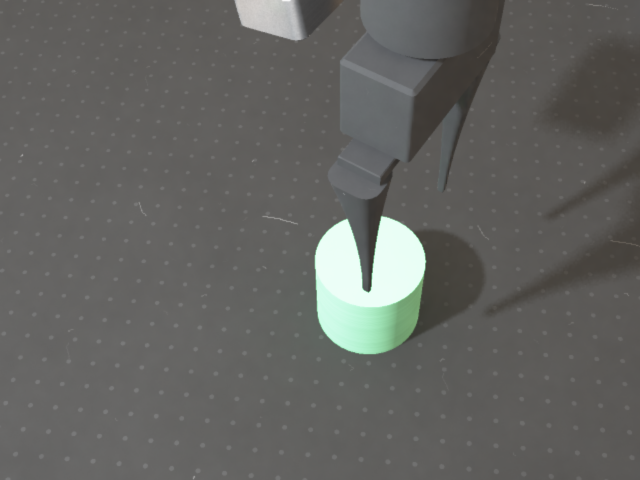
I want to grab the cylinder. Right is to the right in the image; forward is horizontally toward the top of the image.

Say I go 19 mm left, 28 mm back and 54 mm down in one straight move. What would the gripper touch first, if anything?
The cylinder
